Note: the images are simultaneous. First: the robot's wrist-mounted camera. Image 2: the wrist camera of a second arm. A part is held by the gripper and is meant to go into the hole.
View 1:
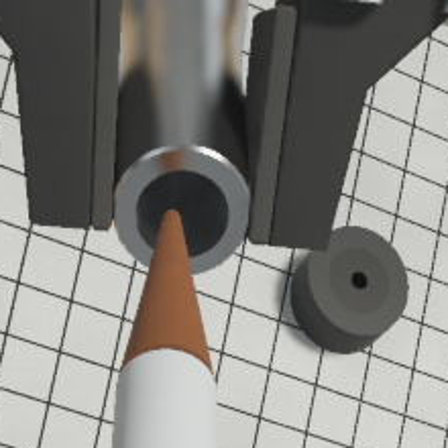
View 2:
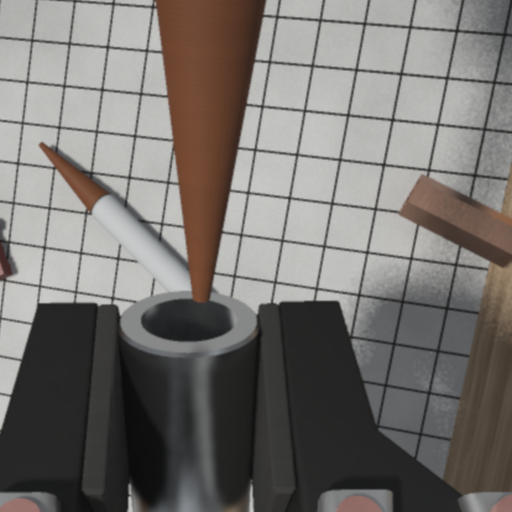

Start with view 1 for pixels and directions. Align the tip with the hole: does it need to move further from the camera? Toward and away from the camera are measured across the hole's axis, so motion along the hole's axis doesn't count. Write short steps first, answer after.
View 1: tip at [171, 218], hole at [181, 216]
View 2: tip at [201, 298], hole at [188, 318]
Let g be the gap along the axis, d the offset away from view 1's camera, and s the offset to the right in view 1
s ≈ -1.2 mm
In view 1 it looks 0.2 mm out along the axis: 0.55 g + 0.84 d + 0.01 s = 0.2
In view 2 it looks 2.3 mm out along the axis: 0.89 g + 0.45 d - 0.05 s = 2.3
Solving: g = 3.6 mm, d = -2.1 mm
Answer: yes
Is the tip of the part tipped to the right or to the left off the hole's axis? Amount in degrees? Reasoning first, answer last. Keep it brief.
Tip at [171, 218]
30 mm back along its center line: [166, 382]
If it were straight, that would be at [172, 397]
The difference has a component of 6.1 px to the left
At about 9.76 px/mm, that's 6.1 / 9.76 = 0.6 mm
Its rear end leans asin(0.6 / 30) = 1° that way, so its tip points to the right
Answer: 1 deg right
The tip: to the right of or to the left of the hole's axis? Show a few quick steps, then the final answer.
Tip at [171, 218], hole at [181, 216]
Gap along the axis ≈ 3.6 mm
Pushed straight in, it lands at [171, 199]
Its miss has a component of 10.3 px to the left
Scale that way ≈ 8.31 px/mm
Offset = 10.3 / 8.31 = 1.2 mm
Answer: left
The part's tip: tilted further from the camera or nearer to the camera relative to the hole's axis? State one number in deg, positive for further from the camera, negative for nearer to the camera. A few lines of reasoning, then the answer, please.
Tip at [171, 218]
30 mm back along its center line: [166, 382]
If it were straight, that would be at [172, 397]
The difference has a component of 14.7 px nearer to the camera
At about 7.73 px/mm, that's 14.7 / 7.73 = 1.9 mm
Its rear end leans asin(1.9 / 30) = 4° that way, so its tip points further from the camera
Answer: 4
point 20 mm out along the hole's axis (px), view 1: [183, 327]
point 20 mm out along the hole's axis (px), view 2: [186, 142]
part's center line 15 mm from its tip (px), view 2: [205, 163]
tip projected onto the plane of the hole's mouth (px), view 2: [201, 326]
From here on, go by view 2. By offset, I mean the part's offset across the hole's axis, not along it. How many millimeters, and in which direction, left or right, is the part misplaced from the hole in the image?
1.5 mm, right
